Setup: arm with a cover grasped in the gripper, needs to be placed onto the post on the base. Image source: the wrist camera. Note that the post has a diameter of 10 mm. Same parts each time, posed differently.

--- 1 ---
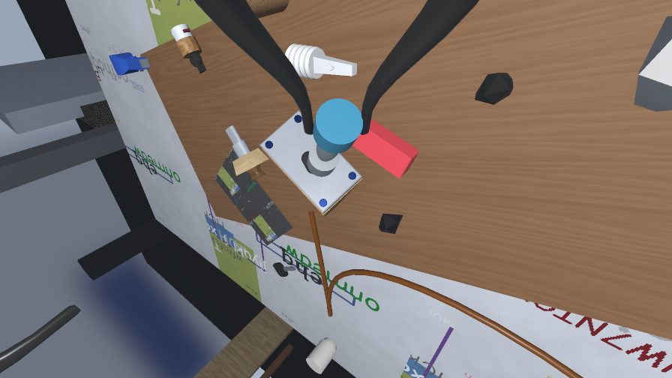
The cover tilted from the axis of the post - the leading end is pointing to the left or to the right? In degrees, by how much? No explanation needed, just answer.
9° left

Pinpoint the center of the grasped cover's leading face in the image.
[321, 163]

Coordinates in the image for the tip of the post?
[308, 158]

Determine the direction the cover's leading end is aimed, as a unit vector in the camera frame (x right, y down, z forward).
[-0.16, 0.15, 0.98]

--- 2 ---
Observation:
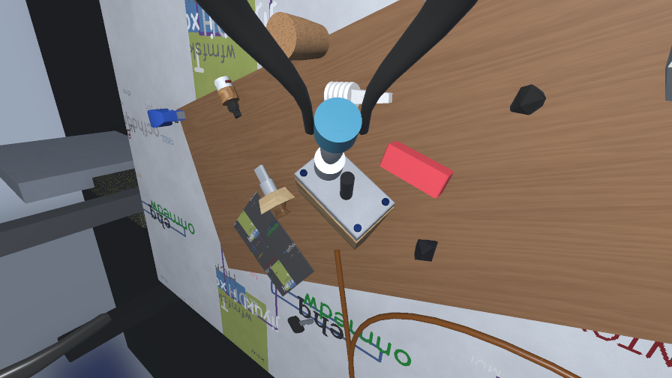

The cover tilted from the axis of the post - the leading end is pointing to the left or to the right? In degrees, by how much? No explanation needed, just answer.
5° left

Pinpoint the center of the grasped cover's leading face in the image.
[328, 167]

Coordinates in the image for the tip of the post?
[347, 178]

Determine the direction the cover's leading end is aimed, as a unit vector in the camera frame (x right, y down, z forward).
[-0.09, 0.20, 0.98]

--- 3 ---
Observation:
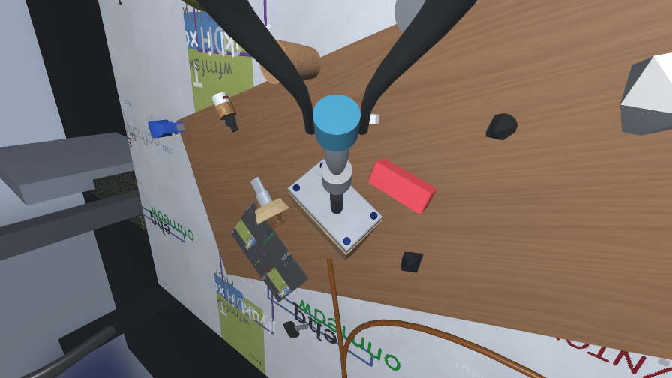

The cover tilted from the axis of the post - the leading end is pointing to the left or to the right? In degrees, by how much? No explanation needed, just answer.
0°

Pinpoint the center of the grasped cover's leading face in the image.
[336, 181]

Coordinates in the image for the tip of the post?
[336, 195]

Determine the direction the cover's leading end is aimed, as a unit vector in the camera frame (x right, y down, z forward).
[-0.01, 0.36, 0.93]

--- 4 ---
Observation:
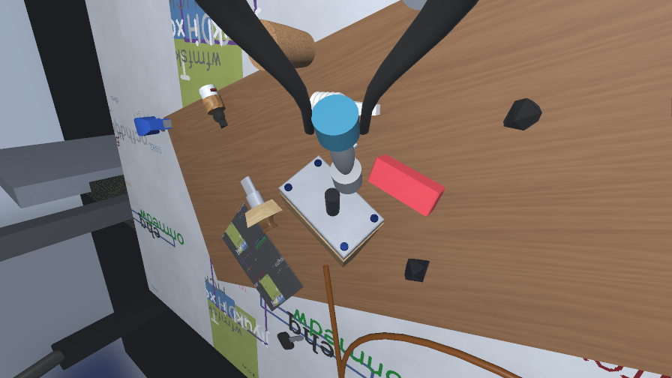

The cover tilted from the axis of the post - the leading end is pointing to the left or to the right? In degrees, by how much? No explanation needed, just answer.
6° right

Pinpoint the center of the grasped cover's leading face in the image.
[348, 180]

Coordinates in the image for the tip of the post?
[332, 194]

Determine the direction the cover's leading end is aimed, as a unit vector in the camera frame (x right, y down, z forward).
[0.10, 0.35, 0.93]

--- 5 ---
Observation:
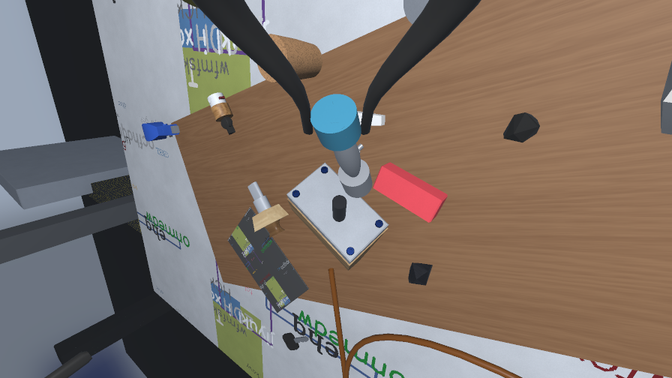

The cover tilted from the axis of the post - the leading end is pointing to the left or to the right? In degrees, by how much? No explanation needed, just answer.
12° right

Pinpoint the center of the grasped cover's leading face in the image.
[357, 184]

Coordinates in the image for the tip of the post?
[339, 201]

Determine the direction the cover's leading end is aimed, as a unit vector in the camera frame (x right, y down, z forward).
[0.20, 0.39, 0.90]

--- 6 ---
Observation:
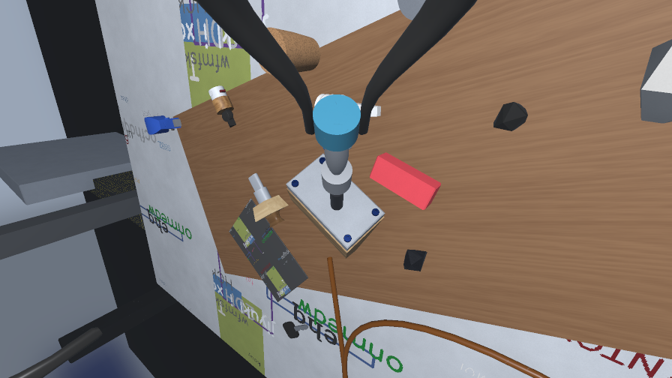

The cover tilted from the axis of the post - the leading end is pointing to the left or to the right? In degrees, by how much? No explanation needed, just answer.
0°

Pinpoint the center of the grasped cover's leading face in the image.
[336, 181]

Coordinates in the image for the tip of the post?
[336, 190]

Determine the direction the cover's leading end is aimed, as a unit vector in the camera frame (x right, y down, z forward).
[-0.01, 0.36, 0.93]

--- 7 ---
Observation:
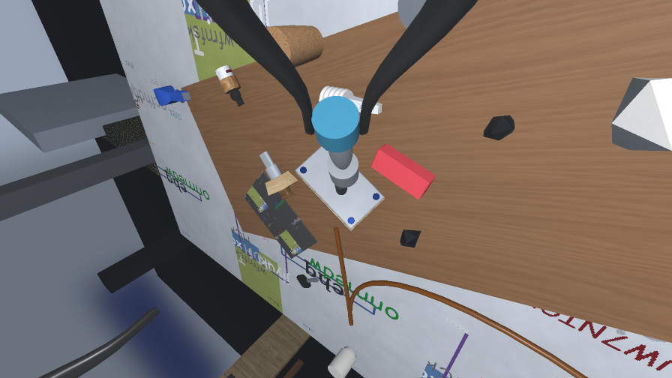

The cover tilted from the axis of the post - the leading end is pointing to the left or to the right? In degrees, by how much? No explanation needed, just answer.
3° right

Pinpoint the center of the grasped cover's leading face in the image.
[344, 174]

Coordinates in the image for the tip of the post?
[340, 182]

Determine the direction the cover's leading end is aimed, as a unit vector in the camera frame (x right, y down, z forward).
[0.07, 0.28, 0.96]

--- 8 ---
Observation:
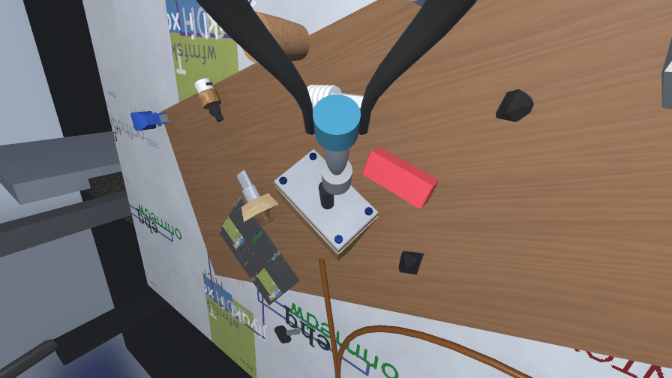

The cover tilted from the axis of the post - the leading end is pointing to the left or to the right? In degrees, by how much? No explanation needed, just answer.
0°

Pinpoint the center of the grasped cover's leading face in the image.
[336, 181]

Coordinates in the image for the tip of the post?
[326, 187]

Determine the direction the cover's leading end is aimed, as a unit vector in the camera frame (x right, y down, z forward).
[-0.01, 0.36, 0.93]
